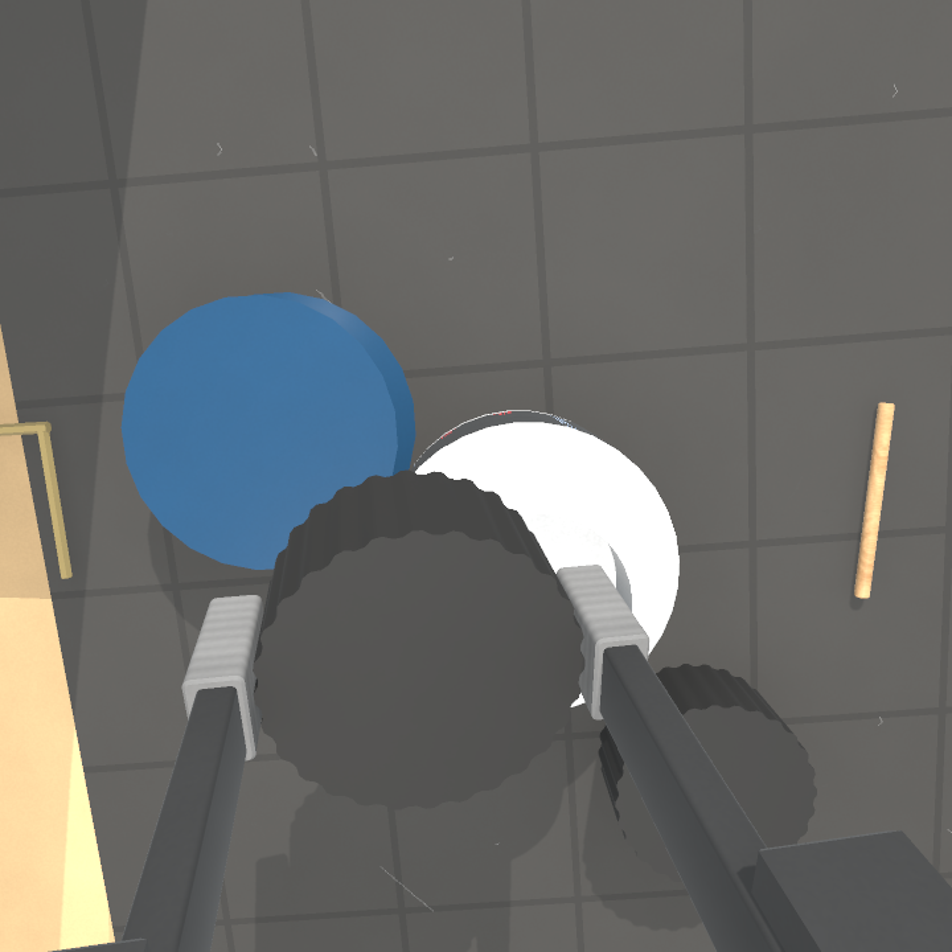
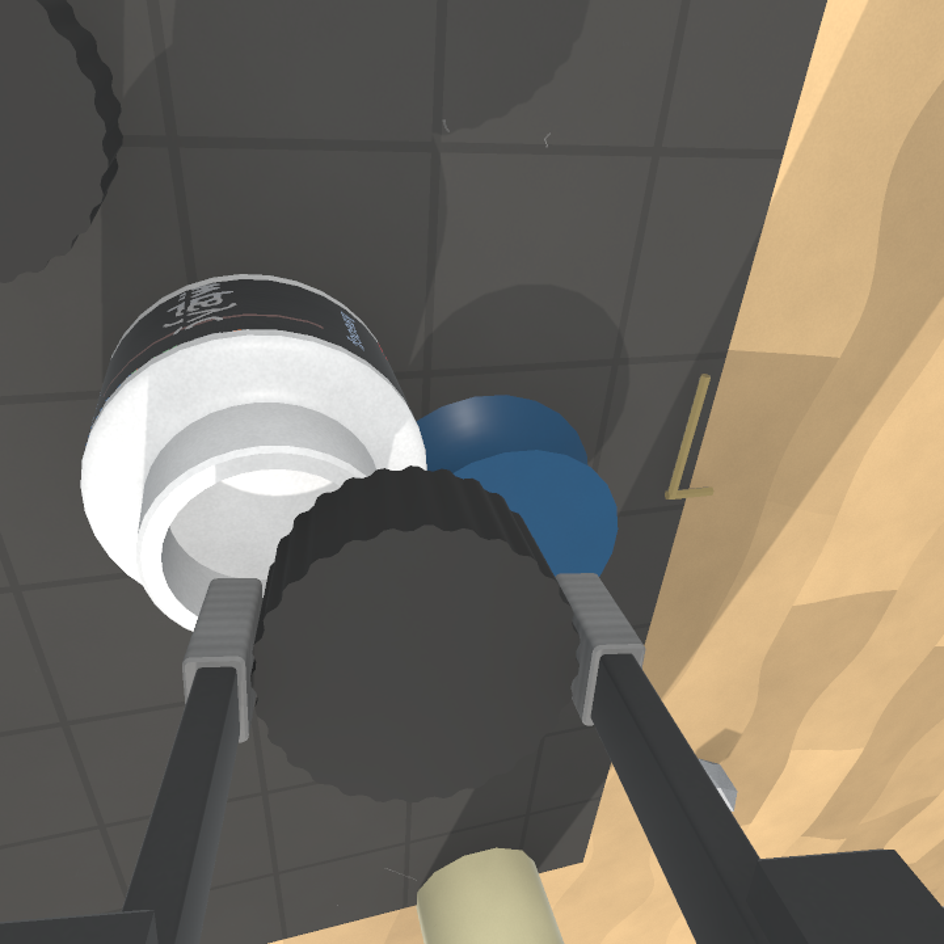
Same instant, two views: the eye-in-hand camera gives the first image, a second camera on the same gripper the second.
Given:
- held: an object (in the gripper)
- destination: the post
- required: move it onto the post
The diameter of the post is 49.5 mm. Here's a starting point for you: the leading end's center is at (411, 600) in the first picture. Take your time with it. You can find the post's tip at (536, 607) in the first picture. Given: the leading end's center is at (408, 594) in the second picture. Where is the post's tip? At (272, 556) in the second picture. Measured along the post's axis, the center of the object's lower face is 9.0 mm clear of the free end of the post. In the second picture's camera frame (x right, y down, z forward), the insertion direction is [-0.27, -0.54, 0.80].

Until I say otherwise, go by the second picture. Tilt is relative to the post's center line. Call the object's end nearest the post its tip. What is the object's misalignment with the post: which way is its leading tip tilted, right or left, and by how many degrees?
Right, 6 degrees
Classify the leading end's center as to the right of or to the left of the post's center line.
right
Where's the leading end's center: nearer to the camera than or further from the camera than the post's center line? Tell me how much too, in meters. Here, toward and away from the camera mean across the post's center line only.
0.010 m further
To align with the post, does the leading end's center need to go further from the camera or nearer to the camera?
nearer
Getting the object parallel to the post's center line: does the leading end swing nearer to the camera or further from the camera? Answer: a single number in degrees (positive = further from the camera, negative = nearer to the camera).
-13
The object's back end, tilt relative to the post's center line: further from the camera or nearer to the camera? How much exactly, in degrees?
13 deg nearer
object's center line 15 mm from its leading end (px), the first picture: (418, 642)
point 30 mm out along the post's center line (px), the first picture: (553, 667)
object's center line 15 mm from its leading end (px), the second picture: (414, 637)
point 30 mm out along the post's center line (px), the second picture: (284, 672)
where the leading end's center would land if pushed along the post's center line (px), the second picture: (398, 566)
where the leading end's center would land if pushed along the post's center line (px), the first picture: (414, 585)
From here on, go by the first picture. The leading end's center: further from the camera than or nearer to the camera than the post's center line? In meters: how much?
0.006 m nearer
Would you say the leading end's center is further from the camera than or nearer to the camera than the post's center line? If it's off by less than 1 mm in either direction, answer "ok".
nearer
